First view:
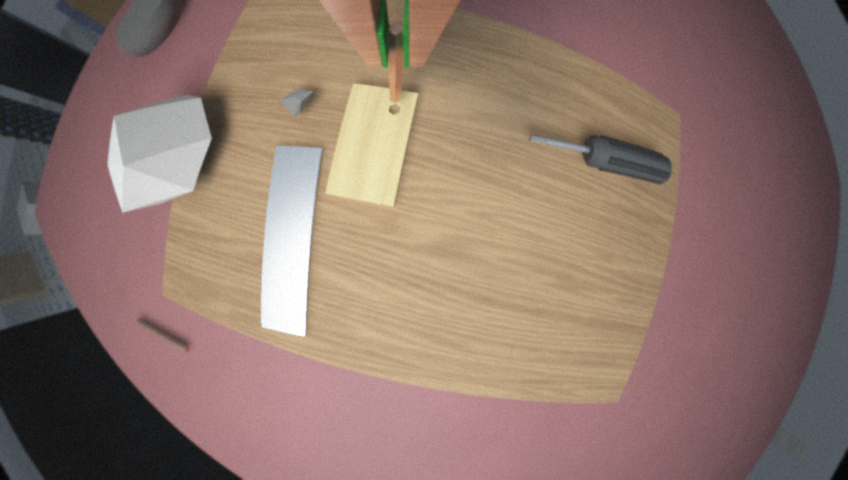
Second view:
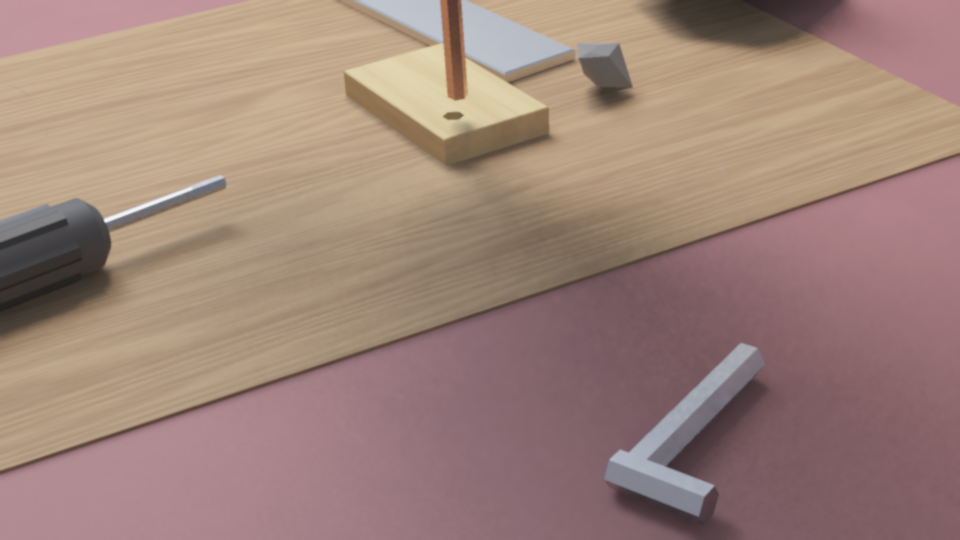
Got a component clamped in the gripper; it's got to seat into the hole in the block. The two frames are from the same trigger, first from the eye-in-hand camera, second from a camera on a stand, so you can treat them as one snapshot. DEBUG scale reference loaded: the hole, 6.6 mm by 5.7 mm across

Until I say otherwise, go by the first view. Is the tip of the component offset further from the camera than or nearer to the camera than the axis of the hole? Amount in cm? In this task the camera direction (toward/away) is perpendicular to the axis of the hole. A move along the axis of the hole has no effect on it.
further, 0.31 cm
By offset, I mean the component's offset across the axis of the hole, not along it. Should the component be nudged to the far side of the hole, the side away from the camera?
No
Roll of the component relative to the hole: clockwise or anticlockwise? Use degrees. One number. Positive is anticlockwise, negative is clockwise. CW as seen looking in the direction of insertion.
11
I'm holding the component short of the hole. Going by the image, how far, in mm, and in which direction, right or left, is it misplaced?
1.0 mm, right
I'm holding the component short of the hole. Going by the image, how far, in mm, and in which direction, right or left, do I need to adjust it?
1.0 mm, left
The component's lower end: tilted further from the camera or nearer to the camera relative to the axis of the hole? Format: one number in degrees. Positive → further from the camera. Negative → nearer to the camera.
-2
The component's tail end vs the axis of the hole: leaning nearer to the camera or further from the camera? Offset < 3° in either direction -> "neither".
neither
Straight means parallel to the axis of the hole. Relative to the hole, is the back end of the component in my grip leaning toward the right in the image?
Yes
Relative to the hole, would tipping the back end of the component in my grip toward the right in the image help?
No
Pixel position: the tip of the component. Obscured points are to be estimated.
(395, 98)
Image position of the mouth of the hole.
(394, 109)
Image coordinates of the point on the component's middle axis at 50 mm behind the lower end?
(396, 38)
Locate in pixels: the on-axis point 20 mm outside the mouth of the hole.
(392, 93)
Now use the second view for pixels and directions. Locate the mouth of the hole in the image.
(453, 115)
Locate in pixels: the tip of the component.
(457, 96)
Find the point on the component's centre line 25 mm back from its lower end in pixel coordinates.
(451, 16)
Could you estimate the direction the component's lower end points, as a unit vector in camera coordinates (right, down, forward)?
[0.06, 0.83, 0.56]
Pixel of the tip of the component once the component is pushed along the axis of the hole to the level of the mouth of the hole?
(459, 119)
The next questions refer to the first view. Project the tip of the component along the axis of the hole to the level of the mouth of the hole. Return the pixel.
(395, 103)
